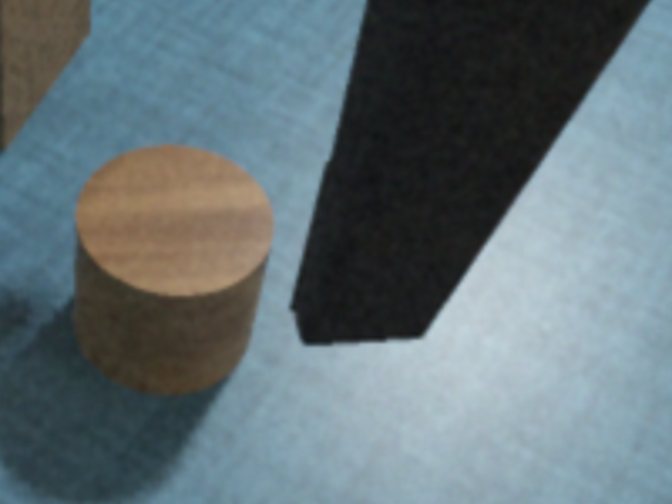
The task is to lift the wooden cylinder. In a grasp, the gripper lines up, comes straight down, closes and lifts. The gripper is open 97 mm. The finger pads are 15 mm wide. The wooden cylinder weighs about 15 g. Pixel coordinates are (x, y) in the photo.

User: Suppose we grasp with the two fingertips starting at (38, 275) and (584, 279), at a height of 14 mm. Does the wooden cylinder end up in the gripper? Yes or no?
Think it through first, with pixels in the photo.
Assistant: Way in: clear.
The fingers overlap it by 16 mm from their tips.
Width at the pads: 32 mm
Once gripped, the pads press on it head-on.
Weight: about 15 g
Center of mass: (168, 270), 1 mm horizontally from the middle of where it's gripped
The pads can hold that.
Answer: Yes
